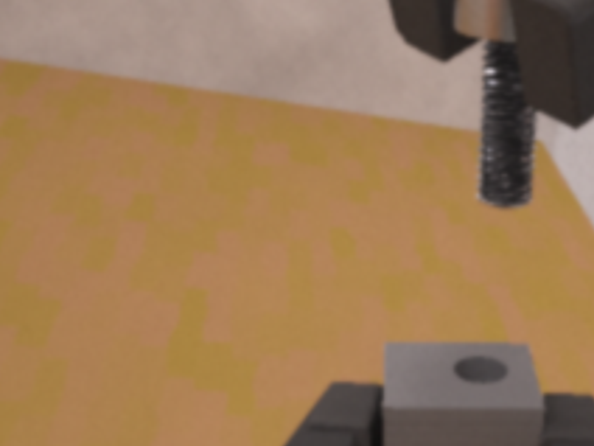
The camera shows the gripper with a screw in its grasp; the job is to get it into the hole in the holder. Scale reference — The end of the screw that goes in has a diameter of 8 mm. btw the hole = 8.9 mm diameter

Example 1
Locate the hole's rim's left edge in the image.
(453, 368)

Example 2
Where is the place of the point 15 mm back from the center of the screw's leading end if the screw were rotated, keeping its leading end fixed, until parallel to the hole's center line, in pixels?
(510, 86)

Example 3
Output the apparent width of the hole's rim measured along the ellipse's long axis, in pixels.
55

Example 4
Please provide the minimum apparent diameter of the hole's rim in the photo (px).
27

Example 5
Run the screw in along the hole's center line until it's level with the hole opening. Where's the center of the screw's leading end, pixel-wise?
(493, 381)

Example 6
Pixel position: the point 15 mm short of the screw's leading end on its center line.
(510, 86)

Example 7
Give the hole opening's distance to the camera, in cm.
14.9 cm

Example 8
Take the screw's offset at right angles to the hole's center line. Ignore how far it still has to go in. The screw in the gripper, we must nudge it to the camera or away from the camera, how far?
Away from the camera, 3.5 mm.

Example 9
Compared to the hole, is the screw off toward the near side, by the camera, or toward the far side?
Toward the near side, 3.5 mm.

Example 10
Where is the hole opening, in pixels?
(480, 369)

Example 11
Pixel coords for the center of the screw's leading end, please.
(504, 199)

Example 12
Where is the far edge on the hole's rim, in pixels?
(481, 356)

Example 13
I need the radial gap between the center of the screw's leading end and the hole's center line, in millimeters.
4.1
